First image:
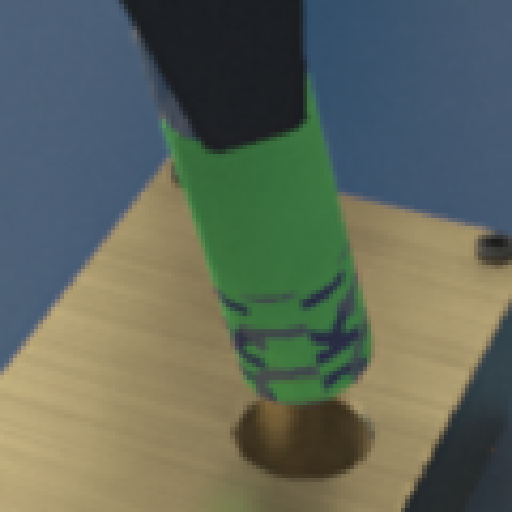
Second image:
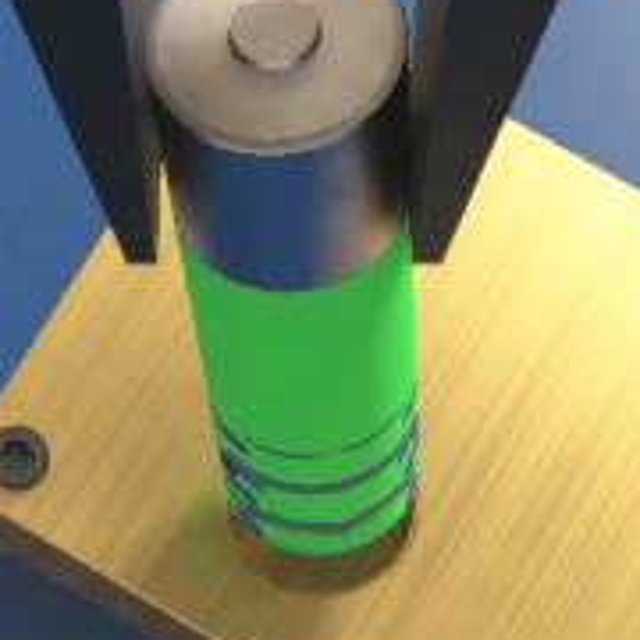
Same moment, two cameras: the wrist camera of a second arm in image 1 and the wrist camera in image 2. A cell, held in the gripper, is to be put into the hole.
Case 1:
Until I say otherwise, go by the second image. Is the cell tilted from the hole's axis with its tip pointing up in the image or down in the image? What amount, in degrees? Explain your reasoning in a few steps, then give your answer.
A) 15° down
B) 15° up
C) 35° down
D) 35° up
Tip at (321, 469)
50 mm back along its center line: (288, 165)
If it were straight, that would be at (332, 326)
The difference has a component of 168.4 px up in the image
At about 13.1 px/mm, that's 168.4 / 13.1 = 12.9 mm
Its top leans asin(12.9 / 50) = 15° that way, so its tip points down in the image
Answer: A
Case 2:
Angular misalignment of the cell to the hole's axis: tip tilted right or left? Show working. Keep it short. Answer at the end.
Tip at (321, 469)
50 mm back along its center line: (288, 165)
If it were straight, that would be at (332, 326)
The difference has a component of 43.1 px left
At about 13.68 px/mm, that's 43.1 / 13.68 = 3.2 mm
Its top leans asin(3.2 / 50) = 4° that way, so its tip points right
Answer: Right
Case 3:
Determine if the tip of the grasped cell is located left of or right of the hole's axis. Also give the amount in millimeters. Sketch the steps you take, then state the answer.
Tip at (321, 469), hole at (320, 498)
Gap along the axis ≈ 13.8 mm
Pushed straight in, it lands at (319, 497)
Its miss has a component of 1.7 px left
Scale that way ≈ 10.02 px/mm
Offset = 1.7 / 10.02 = 0.2 mm
Answer: 0.2 mm left
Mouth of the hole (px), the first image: (302, 431)
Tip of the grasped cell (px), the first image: (307, 356)
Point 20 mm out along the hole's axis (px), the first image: (310, 320)
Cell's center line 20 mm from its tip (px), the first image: (277, 251)
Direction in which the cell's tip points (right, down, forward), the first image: [0.29, 0.63, 0.71]
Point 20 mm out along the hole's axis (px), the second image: (324, 456)
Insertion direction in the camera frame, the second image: [0.00, 0.21, 0.98]
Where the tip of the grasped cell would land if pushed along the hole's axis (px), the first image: (302, 432)
